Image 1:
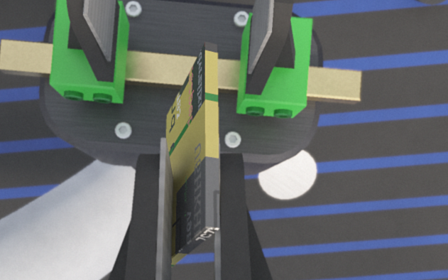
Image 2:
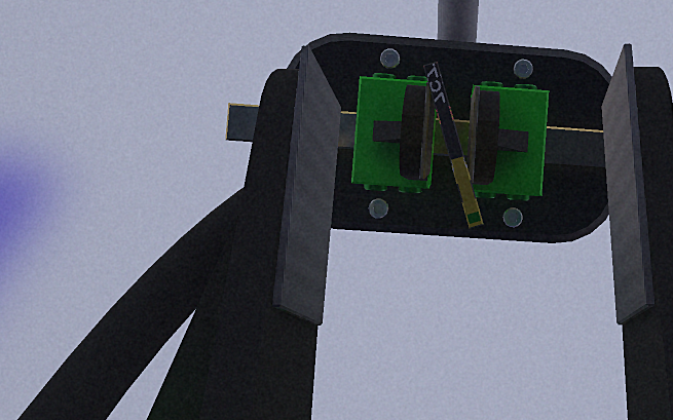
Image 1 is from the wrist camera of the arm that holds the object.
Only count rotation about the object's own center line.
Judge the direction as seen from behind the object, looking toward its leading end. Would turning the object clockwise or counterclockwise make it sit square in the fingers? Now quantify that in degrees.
20 degrees counterclockwise
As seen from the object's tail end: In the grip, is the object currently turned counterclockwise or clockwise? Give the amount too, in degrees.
20 degrees clockwise
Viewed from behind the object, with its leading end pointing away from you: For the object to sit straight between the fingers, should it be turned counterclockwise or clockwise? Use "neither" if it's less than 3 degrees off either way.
counterclockwise
